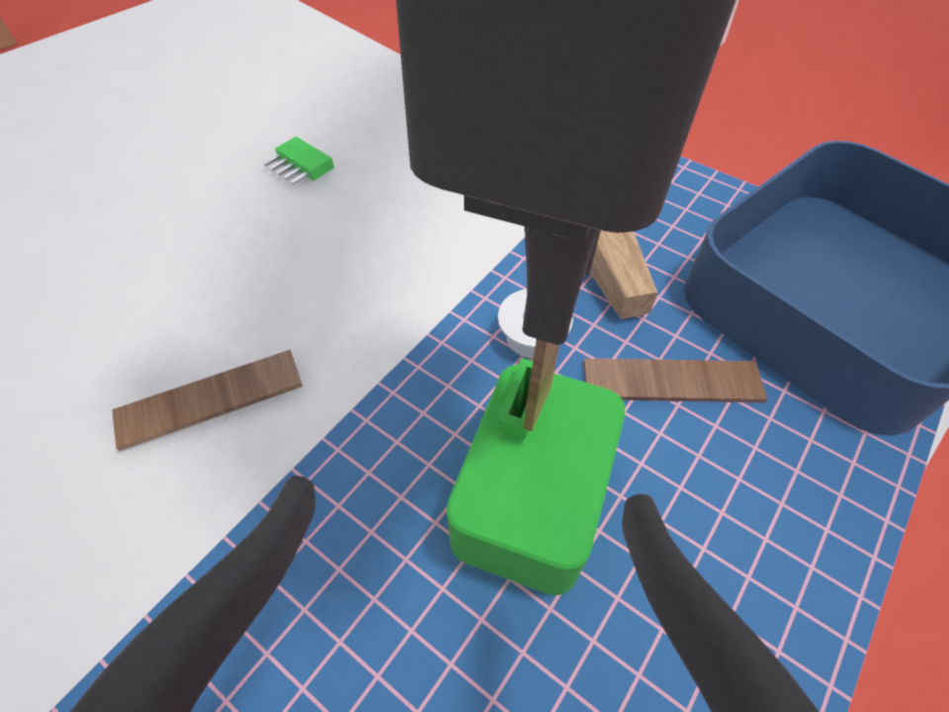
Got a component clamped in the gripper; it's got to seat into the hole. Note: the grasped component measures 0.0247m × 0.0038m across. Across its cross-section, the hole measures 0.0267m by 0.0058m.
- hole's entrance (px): [524, 391]
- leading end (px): [537, 407]
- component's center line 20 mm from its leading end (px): [542, 380]
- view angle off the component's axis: 33.7 deg
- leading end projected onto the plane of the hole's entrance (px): [537, 408]

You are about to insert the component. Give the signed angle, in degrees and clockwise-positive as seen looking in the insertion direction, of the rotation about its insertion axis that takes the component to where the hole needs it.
-3.6°

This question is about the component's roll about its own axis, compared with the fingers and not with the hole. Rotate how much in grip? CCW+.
+3.6°

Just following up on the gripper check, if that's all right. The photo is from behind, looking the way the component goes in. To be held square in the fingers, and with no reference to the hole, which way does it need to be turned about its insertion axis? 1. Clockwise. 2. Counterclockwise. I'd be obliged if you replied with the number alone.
2

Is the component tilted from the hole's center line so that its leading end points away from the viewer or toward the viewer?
toward

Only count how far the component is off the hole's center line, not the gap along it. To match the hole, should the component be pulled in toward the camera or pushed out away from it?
Pushed out

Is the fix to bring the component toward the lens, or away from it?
Away from the lens, 7.5 mm.
